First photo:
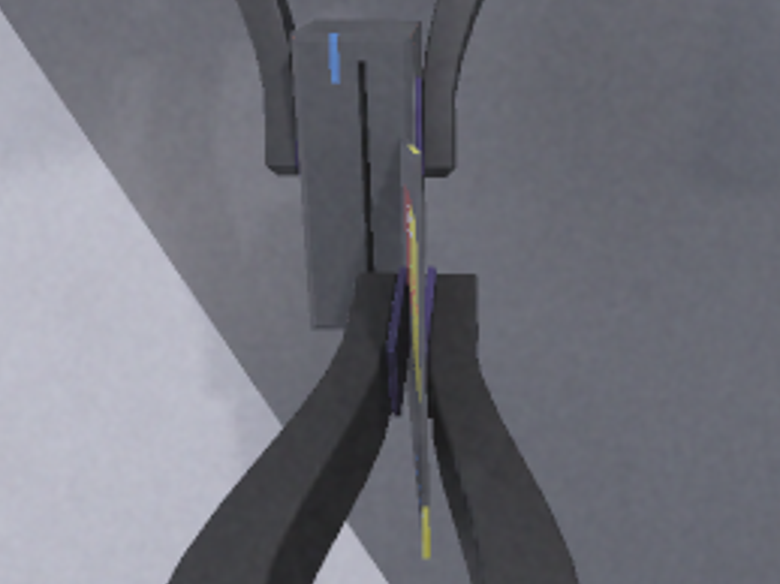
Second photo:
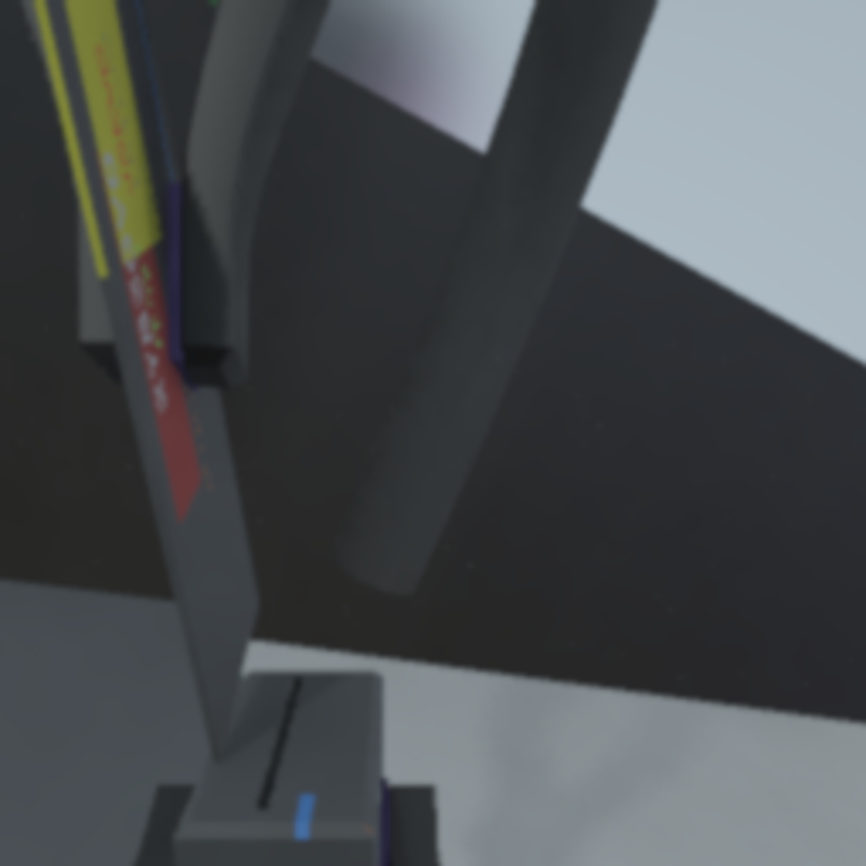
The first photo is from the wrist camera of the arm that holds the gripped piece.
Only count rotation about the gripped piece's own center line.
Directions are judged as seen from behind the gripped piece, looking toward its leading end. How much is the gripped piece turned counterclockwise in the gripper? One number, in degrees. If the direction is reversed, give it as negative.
0.8
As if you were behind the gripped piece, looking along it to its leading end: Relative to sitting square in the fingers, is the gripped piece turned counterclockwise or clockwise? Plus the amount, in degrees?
Counterclockwise, 0.8°
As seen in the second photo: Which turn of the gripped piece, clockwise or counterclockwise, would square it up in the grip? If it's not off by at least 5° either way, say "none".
none
